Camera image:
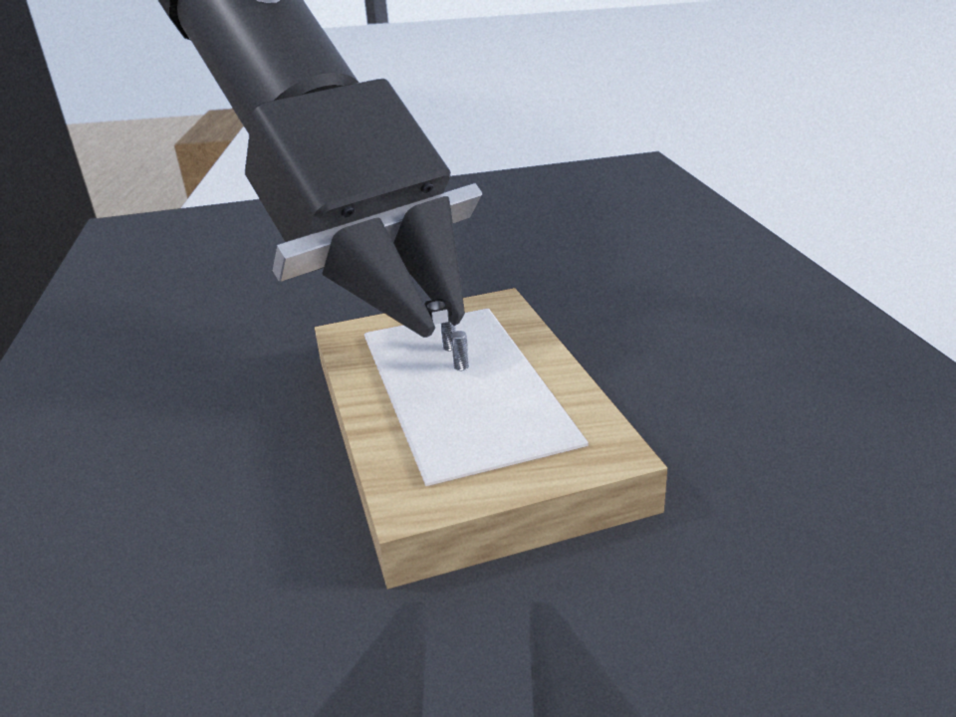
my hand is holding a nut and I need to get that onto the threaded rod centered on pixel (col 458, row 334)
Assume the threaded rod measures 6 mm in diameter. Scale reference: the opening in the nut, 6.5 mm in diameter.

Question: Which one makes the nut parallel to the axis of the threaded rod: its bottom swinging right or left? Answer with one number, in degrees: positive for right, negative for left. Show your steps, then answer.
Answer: Bottom at [437, 317]
10 mm back along its center line: [435, 293]
If it were straight, that would be at [435, 293]
The difference has a component of 0.0 px right
At about 2.78 px/mm, that's 0.0 / 2.78 = 0.0 mm
Its back end leans asin(0.0 / 10) = 0° that way
Answer: 0

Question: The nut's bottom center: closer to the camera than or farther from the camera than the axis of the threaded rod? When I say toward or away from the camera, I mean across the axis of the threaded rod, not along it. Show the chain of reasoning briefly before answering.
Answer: Bottom at [437, 317], threaded rod at [458, 334]
Gap along the axis ≈ 6.3 mm
Pushed straight on, it lands at [439, 332]
Its miss has a component of 3.0 px farther from the camera
Scale that way ≈ 1.32 px/mm
Offset = 3.0 / 1.32 = 2.3 mm
Answer: farther

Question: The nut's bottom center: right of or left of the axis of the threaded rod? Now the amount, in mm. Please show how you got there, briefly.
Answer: Bottom at [437, 317], threaded rod at [458, 334]
Gap along the axis ≈ 6.3 mm
Pushed straight on, it lands at [439, 332]
Its miss has a component of 19.6 px left
Scale that way ≈ 2.71 px/mm
Offset = 19.6 / 2.71 = 7.2 mm
Answer: left, 7.2 mm

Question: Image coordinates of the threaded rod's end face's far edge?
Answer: [458, 330]

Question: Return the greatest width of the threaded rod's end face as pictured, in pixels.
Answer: 16 px

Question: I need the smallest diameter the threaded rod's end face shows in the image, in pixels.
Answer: 8 px

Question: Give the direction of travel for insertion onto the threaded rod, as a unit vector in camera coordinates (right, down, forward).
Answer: [0.06, 0.86, 0.52]

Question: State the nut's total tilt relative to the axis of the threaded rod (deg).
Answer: 0 deg
